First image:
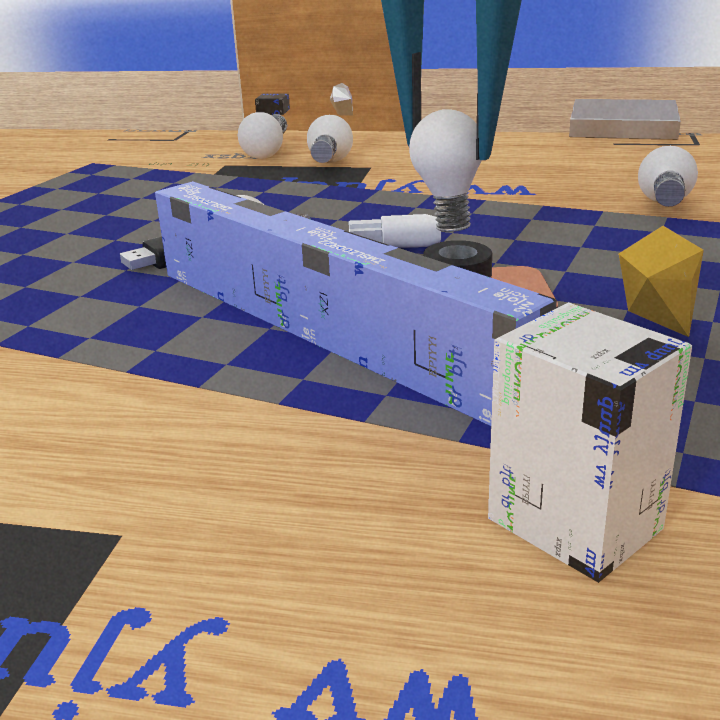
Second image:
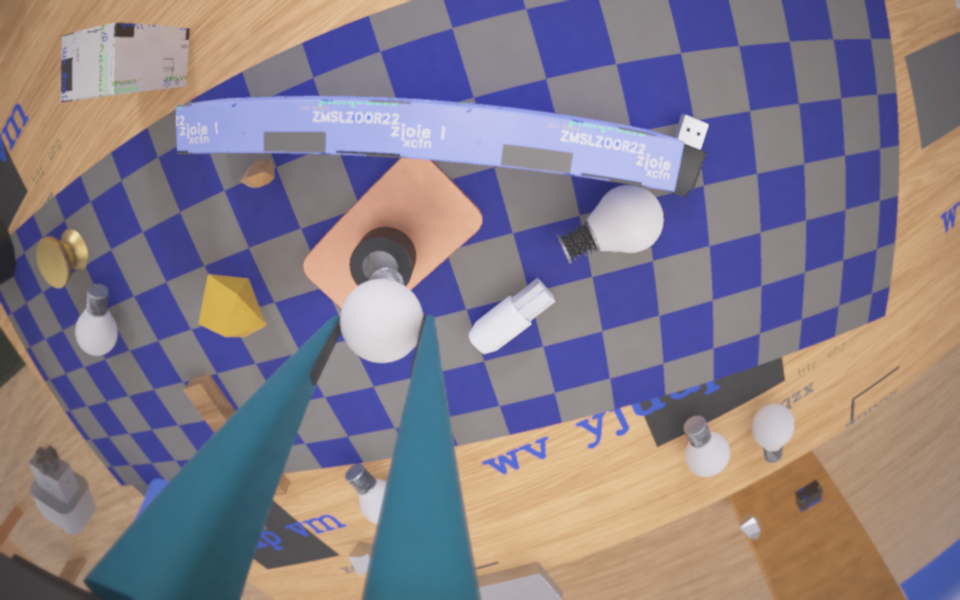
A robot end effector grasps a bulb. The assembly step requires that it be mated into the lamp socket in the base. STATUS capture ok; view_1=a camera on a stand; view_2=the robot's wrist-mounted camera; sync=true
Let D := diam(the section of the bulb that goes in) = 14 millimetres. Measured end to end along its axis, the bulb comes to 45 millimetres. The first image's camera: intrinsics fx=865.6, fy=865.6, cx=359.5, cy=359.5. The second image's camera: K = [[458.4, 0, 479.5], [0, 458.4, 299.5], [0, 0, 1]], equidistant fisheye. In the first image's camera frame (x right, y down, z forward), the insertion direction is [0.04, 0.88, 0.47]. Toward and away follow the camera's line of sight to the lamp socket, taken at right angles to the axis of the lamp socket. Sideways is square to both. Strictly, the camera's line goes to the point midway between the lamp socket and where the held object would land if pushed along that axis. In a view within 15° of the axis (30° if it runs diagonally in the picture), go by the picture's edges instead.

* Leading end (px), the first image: (453, 227)
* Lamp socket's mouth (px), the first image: (457, 252)
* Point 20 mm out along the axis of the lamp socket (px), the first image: (458, 202)
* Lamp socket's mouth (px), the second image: (380, 268)
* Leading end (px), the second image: (386, 282)
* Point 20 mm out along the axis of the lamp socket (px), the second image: (370, 288)
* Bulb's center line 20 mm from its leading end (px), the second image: (383, 305)
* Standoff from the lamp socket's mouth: 0.9 cm
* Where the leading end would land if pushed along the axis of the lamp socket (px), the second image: (390, 274)
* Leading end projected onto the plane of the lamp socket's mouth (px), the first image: (453, 247)
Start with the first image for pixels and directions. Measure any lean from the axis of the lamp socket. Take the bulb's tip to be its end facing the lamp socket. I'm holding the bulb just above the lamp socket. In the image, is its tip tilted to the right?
Yes
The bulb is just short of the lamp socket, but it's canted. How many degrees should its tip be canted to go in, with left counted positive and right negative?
+5°
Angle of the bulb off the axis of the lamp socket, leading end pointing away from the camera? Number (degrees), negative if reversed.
-4
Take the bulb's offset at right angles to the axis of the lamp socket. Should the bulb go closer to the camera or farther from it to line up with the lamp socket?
Closer
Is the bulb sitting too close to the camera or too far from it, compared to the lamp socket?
Too far
